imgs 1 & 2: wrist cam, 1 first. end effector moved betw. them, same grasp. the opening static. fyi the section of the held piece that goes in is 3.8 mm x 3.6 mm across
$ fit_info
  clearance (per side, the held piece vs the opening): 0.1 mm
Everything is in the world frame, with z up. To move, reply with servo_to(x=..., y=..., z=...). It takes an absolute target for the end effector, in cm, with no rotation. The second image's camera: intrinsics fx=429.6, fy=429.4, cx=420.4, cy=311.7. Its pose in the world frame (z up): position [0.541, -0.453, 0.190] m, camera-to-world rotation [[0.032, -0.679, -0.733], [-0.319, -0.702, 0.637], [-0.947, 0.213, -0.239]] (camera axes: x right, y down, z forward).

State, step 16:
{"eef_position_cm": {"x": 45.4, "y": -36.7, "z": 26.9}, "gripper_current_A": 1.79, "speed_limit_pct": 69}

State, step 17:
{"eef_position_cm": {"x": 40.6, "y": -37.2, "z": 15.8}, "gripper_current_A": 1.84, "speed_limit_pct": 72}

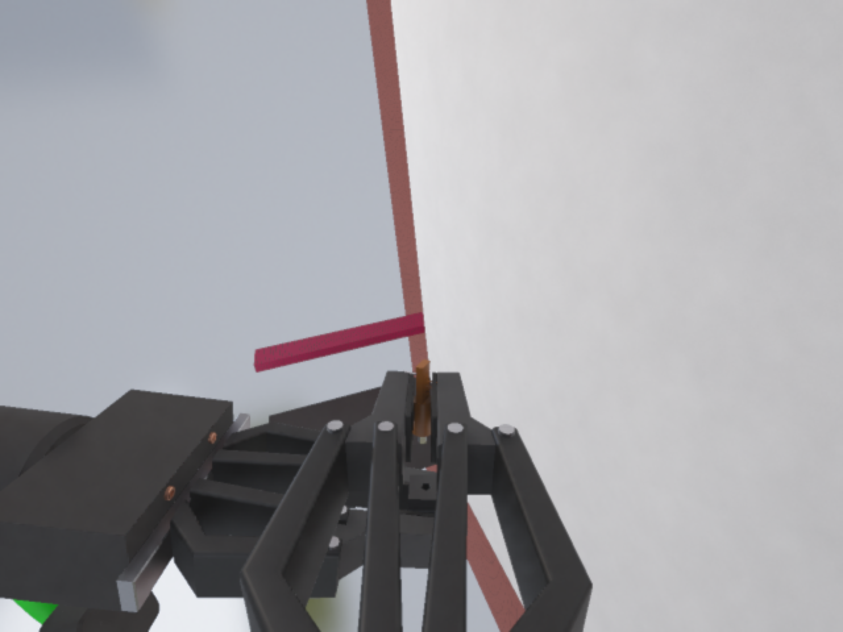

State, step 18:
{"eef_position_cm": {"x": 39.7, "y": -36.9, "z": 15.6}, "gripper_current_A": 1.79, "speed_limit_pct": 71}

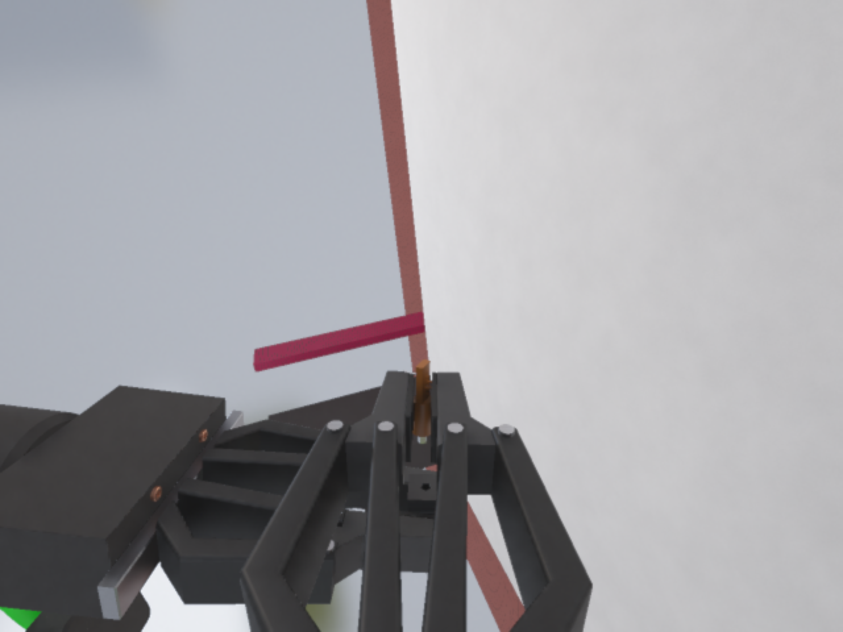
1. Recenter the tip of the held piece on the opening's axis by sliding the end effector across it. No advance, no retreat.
servo_to(x=39.8, y=-37.1, z=15.5)
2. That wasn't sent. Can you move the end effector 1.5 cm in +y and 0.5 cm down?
servo_to(x=39.7, y=-35.4, z=15.1)
